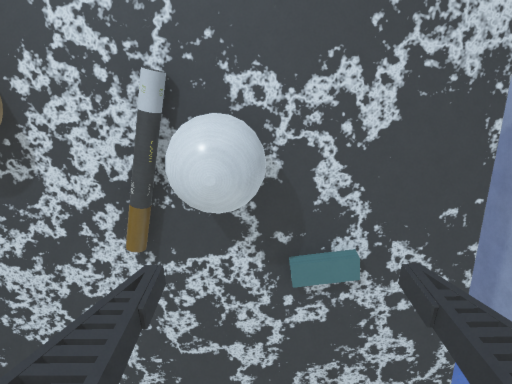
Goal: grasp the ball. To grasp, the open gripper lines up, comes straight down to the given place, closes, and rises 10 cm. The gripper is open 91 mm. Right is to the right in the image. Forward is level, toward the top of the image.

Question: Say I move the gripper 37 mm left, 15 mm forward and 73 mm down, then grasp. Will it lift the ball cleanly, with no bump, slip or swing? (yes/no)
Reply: no

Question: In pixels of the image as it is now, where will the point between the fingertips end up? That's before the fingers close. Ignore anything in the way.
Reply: (210, 175)

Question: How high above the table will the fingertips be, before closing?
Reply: 56 mm
